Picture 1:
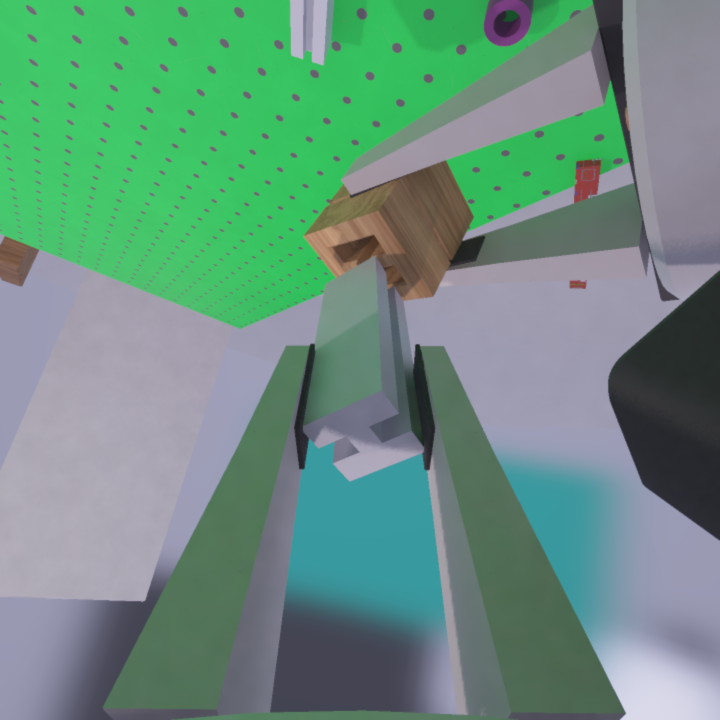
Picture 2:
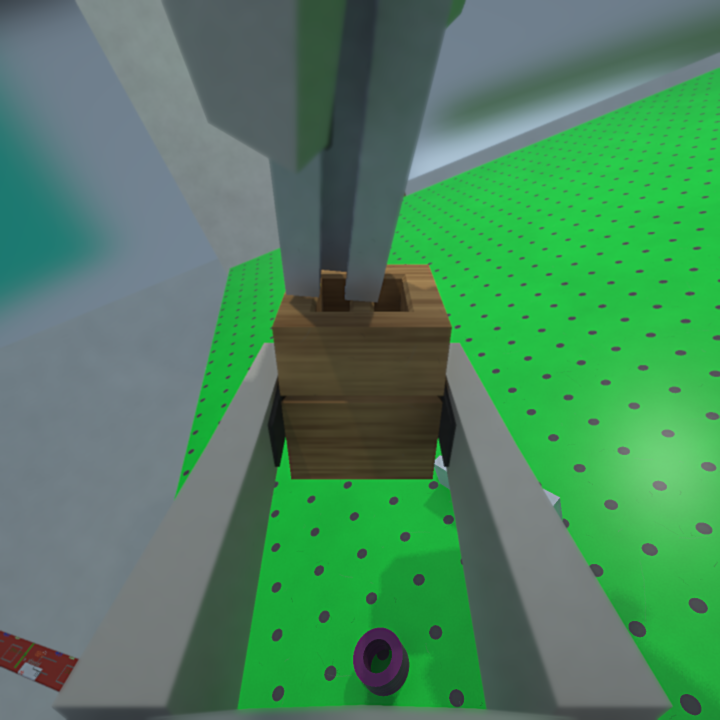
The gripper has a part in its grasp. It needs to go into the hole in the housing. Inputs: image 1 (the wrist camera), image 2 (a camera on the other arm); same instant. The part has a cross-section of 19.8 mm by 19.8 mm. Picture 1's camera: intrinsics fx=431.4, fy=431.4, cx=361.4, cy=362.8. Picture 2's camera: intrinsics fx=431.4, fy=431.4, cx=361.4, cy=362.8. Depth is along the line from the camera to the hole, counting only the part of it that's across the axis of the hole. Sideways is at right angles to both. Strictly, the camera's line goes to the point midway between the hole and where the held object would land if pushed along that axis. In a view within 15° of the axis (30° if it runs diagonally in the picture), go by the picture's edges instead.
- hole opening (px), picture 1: [367, 265]
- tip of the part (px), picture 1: [365, 293]
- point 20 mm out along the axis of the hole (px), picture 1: [340, 308]
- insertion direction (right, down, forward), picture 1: [0.44, -0.78, 0.45]
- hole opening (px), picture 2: [361, 291]
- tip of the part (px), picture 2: [334, 260]
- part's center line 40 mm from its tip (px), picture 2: [345, 88]
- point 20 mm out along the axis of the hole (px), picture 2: [361, 200]
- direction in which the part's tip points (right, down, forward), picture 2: [-0.10, 0.39, 0.92]
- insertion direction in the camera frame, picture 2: [0.00, 0.84, 0.54]
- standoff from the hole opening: 6.7 mm
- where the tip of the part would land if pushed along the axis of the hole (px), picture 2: [335, 288]
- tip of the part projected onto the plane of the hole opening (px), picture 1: [373, 279]
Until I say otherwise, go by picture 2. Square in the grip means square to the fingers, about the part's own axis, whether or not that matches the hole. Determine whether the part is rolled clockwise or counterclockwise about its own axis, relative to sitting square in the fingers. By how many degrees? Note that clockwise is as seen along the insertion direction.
counterclockwise, 31°
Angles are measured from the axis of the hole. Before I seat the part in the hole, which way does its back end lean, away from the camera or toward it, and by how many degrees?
Toward the camera, by 35 degrees.
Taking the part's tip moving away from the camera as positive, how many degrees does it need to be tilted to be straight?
-35°
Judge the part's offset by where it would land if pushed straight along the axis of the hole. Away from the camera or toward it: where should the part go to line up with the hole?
Toward it
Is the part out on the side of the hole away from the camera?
Yes
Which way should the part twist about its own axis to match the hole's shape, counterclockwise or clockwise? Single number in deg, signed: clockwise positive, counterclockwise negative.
0
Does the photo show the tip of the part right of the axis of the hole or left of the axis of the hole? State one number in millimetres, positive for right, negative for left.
-6.0
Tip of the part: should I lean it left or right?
Right.
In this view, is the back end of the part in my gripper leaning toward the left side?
No
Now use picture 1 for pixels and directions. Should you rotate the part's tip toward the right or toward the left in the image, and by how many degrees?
Toward the right, 13°
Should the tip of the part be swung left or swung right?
It should be swung right.
